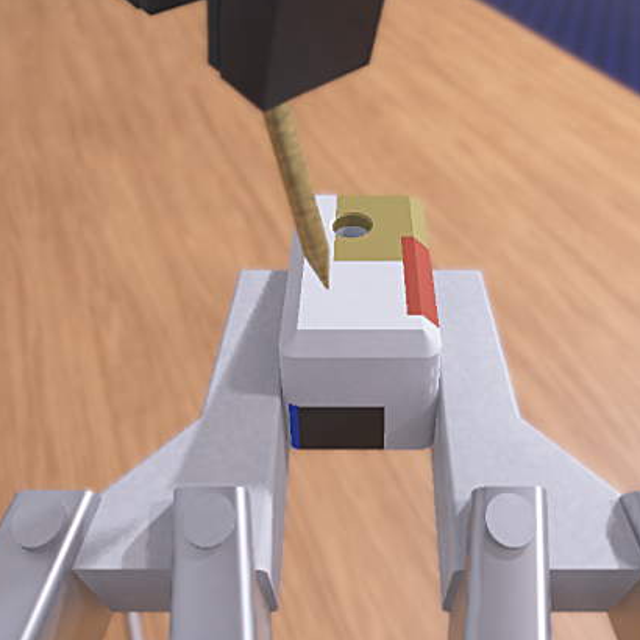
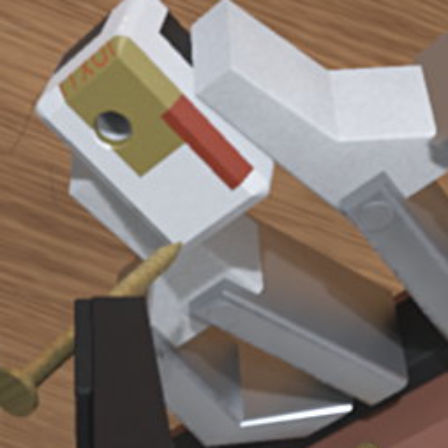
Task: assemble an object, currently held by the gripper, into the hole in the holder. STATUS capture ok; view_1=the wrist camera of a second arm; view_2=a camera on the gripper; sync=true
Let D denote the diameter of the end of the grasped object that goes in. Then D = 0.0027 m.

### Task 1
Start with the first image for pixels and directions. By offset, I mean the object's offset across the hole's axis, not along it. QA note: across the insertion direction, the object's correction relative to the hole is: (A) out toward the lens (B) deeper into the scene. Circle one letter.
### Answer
B

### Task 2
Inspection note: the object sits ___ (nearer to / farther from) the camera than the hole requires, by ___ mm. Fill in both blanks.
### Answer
Nearer to, 15.9 mm

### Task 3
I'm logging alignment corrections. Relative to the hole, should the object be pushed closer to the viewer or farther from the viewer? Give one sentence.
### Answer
It should be pushed farther from the viewer.

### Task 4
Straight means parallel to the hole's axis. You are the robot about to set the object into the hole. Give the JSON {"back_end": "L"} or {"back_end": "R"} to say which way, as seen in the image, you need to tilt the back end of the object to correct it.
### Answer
{"back_end": "R"}

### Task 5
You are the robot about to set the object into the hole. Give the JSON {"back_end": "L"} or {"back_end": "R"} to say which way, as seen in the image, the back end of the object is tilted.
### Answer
{"back_end": "L"}

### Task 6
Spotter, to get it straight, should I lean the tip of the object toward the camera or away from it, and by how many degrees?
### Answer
Away from the camera, 16°

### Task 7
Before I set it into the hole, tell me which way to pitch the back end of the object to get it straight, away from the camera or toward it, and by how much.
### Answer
Toward the camera by 16°

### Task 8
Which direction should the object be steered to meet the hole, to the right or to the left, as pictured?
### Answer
It should be steered to the right.
